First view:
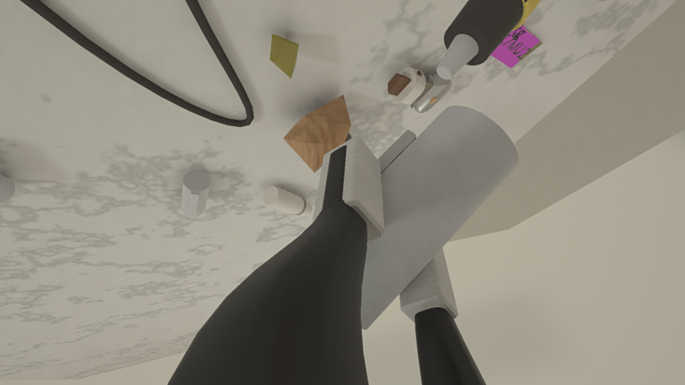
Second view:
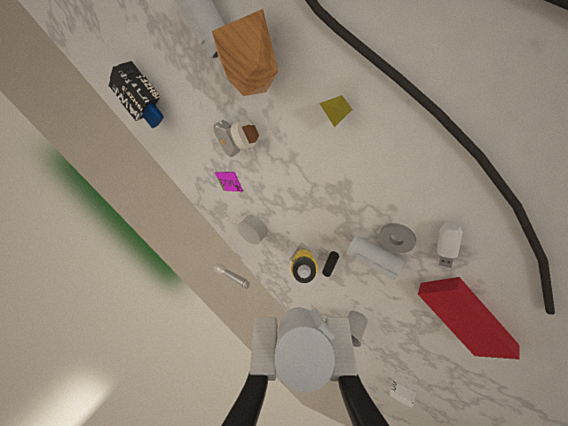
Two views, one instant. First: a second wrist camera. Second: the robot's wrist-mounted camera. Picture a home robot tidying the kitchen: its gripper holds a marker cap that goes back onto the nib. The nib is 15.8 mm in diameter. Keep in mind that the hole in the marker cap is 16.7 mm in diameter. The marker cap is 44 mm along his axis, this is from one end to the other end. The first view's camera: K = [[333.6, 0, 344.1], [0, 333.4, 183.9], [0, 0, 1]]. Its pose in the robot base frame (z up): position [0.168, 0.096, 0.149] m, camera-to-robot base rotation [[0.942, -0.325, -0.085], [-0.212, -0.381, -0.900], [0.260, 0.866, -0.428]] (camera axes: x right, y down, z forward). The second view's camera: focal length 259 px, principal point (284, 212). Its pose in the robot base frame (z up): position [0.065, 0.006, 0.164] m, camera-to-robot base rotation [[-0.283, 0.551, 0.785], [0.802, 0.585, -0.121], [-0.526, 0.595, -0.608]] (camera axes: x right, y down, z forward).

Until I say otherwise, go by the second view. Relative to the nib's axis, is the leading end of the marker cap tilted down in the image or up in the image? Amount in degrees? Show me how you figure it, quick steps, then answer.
Leading end at (298, 327)
30 mm back along its center line: (302, 345)
If it were straight, that would be at (297, 355)
The difference has a component of 9.4 px up in the image
At about 2.84 px/mm, that's 9.4 / 2.84 = 3.3 mm
Its back end leans asin(3.3 / 30) = 6° that way, so its leading end points down in the image
Answer: down, 6°

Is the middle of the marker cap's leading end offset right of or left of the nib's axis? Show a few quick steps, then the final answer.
Leading end at (298, 327), nib at (304, 273)
Gap along the axis ≈ 19.9 mm
Pushed straight on, it lands at (299, 315)
Its miss has a component of 5.1 px left
Scale that way ≈ 1.78 px/mm
Offset = 5.1 / 1.78 = 2.9 mm
Answer: left

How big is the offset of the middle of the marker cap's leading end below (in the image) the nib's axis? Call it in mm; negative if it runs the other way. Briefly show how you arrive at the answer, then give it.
Leading end at (298, 327), nib at (304, 273)
Gap along the axis ≈ 19.9 mm
Pushed straight on, it lands at (299, 315)
Its miss has a component of 42.1 px down in the image
Scale that way ≈ 1.82 px/mm
Offset = 42.1 / 1.82 = 23.1 mm
Answer: 23.1
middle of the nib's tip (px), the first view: (443, 73)
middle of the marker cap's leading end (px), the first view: (478, 139)
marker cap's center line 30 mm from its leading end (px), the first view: (381, 240)
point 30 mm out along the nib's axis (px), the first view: (379, 153)
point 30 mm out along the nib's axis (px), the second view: (304, 282)
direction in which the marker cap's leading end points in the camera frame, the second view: [0.01, 0.21, 0.98]
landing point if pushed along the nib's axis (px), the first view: (526, 73)
